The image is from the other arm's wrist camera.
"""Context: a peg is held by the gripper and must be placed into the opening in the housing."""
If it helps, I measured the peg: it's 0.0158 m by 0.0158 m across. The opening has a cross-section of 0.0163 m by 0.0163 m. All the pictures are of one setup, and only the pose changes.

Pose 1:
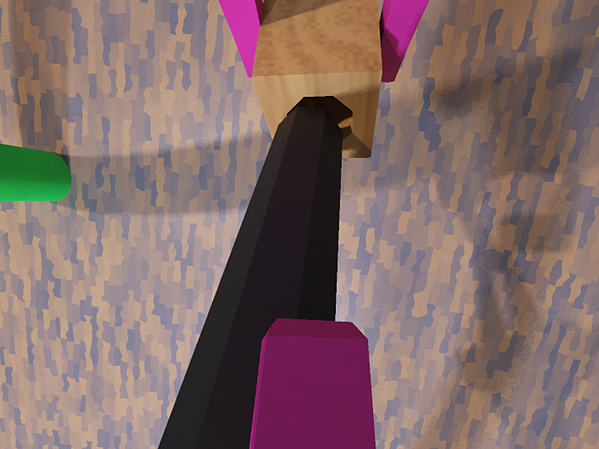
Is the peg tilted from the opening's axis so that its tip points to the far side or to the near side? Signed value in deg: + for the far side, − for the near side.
21
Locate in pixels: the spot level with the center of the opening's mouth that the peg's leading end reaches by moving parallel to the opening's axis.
[310, 127]

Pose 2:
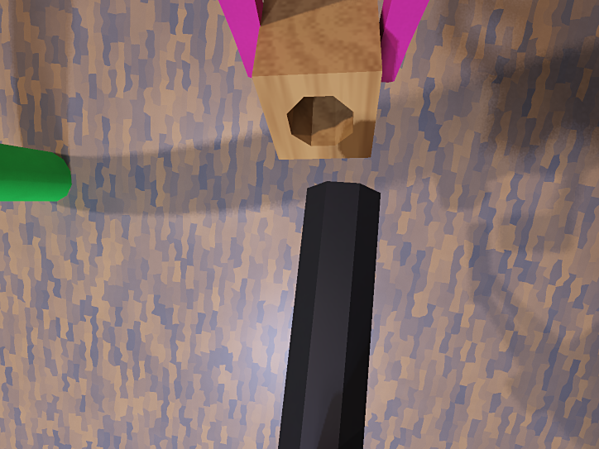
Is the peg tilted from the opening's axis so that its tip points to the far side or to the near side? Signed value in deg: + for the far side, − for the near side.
-12
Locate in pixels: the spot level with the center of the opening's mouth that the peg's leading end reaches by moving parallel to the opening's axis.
[343, 122]

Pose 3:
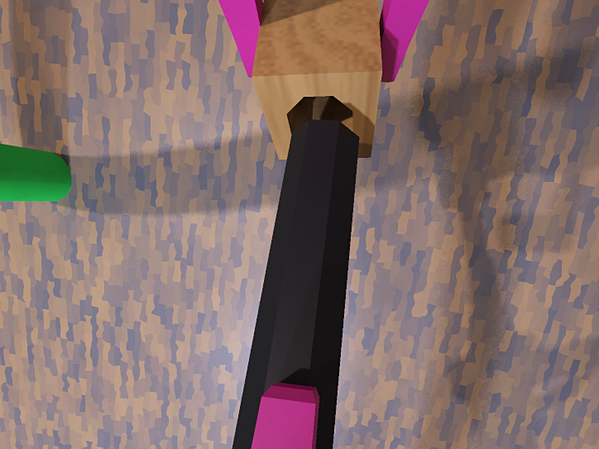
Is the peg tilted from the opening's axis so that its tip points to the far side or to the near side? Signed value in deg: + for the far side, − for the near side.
-1
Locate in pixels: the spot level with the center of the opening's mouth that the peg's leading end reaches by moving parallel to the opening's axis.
[326, 121]

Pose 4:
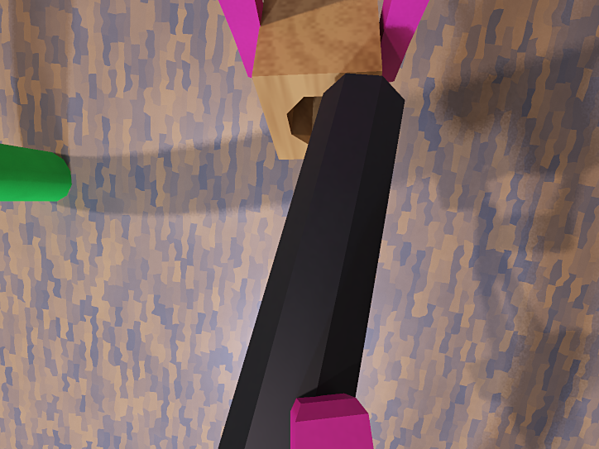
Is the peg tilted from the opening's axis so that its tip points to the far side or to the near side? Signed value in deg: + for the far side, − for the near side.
0
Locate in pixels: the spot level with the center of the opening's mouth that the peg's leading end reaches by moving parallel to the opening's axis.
[361, 79]
